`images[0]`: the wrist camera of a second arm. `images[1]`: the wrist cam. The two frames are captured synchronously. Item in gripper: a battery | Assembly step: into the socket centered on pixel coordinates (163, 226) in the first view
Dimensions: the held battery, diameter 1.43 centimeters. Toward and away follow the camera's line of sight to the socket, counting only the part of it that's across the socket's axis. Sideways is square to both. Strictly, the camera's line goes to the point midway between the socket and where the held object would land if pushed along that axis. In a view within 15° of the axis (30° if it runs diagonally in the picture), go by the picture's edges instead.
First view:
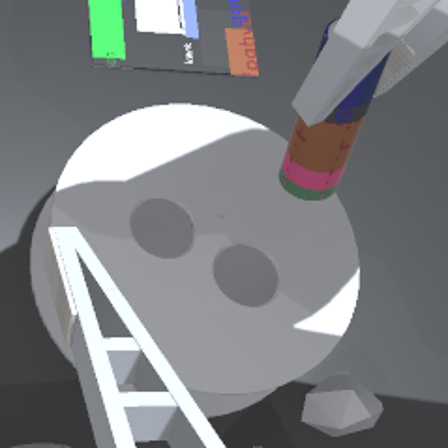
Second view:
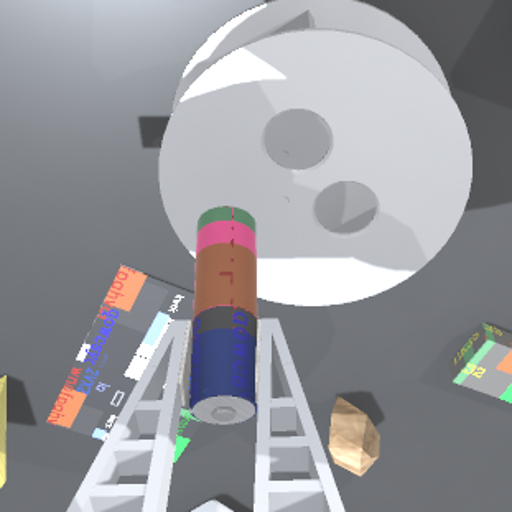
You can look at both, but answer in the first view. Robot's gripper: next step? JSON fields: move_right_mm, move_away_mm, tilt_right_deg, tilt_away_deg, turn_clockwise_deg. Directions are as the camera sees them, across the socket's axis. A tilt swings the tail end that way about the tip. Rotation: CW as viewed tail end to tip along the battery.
{"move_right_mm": -18.6, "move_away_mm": -26.2, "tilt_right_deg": 17, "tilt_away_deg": -4, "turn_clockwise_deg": 0}
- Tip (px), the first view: [307, 180]
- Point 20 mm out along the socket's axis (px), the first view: [189, 195]
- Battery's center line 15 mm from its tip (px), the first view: [321, 141]
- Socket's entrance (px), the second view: [345, 210]
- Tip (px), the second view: [226, 224]
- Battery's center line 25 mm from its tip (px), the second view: [225, 309]
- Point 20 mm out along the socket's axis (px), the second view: [351, 252]
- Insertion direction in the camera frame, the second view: [-0.03, -0.60, 0.80]
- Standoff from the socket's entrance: 20.1 mm
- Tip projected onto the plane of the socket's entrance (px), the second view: [231, 182]
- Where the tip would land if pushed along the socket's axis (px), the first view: [275, 211]

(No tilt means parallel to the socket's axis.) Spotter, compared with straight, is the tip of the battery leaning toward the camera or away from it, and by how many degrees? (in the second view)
Toward the camera, 16.9°

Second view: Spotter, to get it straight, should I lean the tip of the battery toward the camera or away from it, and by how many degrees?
Away from the camera, 16.9°

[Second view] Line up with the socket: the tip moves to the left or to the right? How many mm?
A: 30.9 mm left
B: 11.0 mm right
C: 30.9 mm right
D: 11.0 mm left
C

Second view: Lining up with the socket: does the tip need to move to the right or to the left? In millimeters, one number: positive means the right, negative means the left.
30.9
